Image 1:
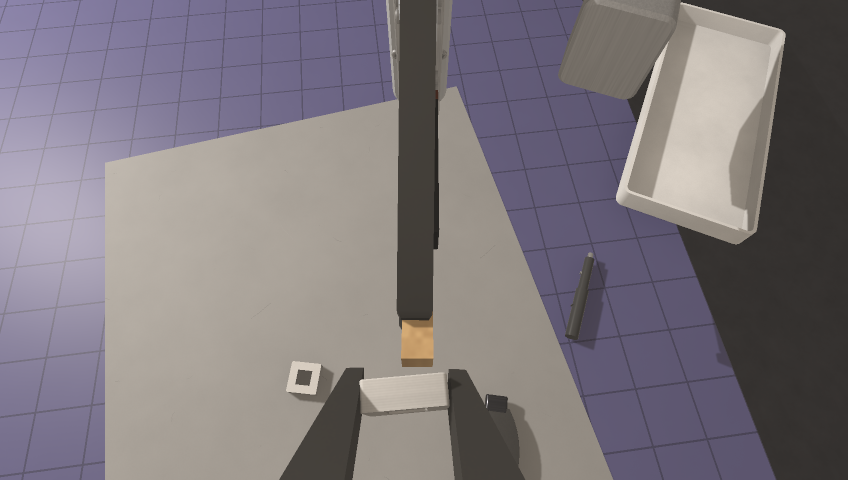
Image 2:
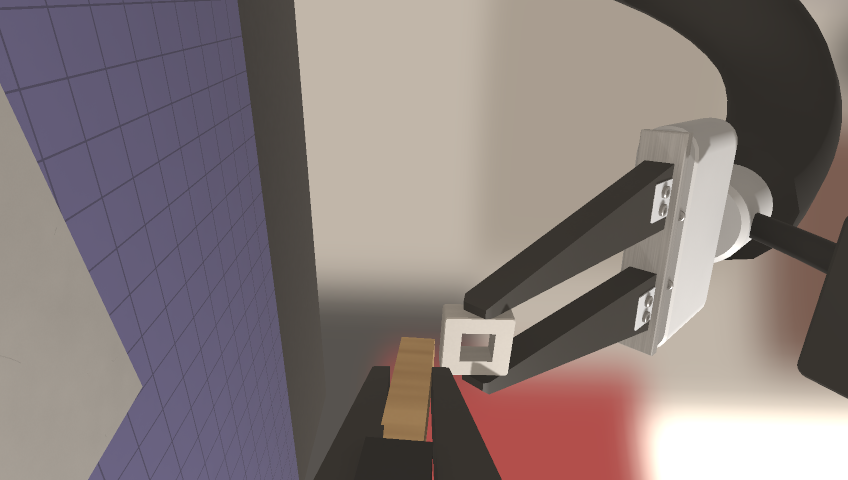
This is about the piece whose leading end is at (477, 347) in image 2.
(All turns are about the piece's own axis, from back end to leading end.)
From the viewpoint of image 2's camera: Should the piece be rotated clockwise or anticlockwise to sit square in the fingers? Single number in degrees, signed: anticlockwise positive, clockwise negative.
3.1
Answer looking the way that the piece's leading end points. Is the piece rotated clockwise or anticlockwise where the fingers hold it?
anticlockwise
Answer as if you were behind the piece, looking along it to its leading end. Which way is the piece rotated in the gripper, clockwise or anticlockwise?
anticlockwise
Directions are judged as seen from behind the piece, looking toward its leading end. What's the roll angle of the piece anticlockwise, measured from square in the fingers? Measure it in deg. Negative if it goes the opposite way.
3.1
